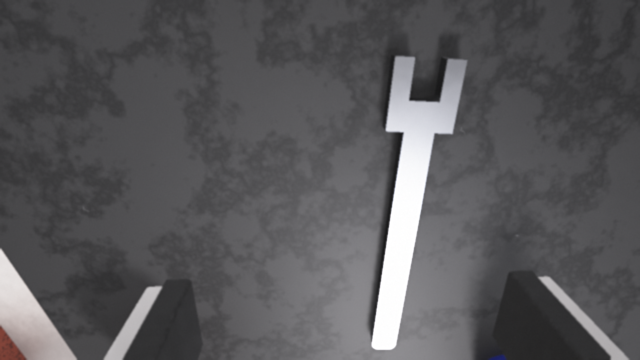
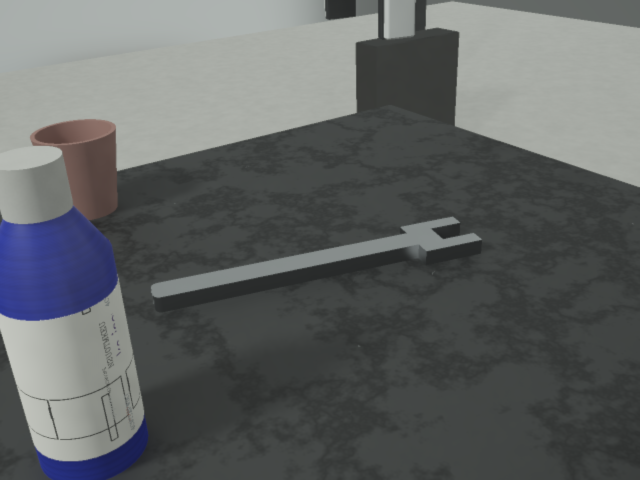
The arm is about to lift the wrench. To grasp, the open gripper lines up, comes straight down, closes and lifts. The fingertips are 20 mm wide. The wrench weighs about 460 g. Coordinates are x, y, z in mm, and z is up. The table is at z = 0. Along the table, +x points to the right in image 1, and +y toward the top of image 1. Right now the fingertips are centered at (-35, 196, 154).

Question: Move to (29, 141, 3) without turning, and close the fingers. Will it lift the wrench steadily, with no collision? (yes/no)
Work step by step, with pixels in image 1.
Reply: Open fingertips: (355, 212) and (466, 210)
Their height above the table: 3 mm
Way in: clear.
The fingers overlap it by 9 mm from their tips.
Width at the pads: 19 mm
Once gripped, the pads press on it head-on.
Weight: about 460 g
Center of mass: (403, 212), 1 mm horizontally from the middle of where it's gripped
The pads can hold that.
Answer: yes

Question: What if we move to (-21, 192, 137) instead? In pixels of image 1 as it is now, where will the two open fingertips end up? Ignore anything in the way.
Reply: (258, 280) and (512, 274)

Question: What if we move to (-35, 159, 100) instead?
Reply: (243, 286) and (422, 281)

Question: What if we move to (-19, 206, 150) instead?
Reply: (258, 270) and (556, 262)

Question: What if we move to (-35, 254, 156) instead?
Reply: (152, 89) and (564, 86)
